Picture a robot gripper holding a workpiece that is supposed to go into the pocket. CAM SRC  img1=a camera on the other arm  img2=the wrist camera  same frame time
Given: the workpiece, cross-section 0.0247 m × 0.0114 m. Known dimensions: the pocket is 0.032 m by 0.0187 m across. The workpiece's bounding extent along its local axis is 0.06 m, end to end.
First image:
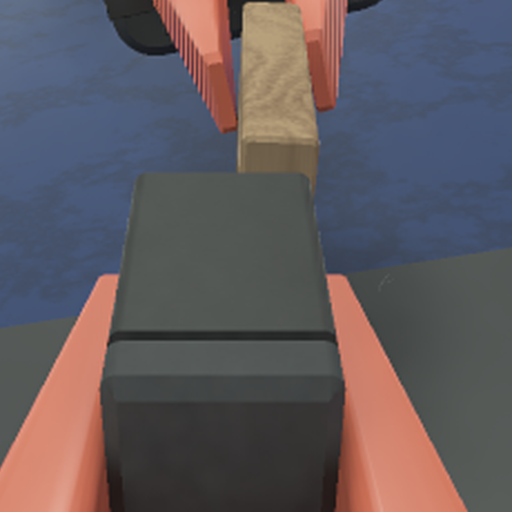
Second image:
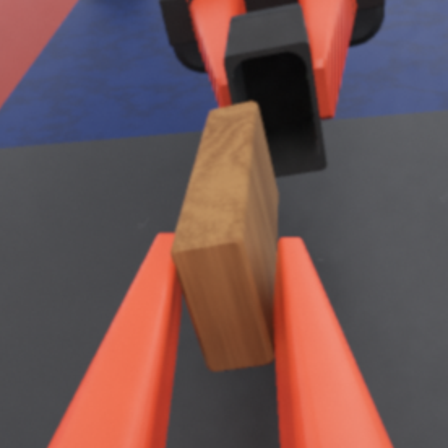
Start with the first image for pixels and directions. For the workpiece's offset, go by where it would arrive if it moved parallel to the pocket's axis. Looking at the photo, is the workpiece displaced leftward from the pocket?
No

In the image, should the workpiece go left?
Yes

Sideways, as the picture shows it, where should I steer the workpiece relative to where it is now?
Further left

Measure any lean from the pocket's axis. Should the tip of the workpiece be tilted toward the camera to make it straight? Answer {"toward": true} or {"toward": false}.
{"toward": true}

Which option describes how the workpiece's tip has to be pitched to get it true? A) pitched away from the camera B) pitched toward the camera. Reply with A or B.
B
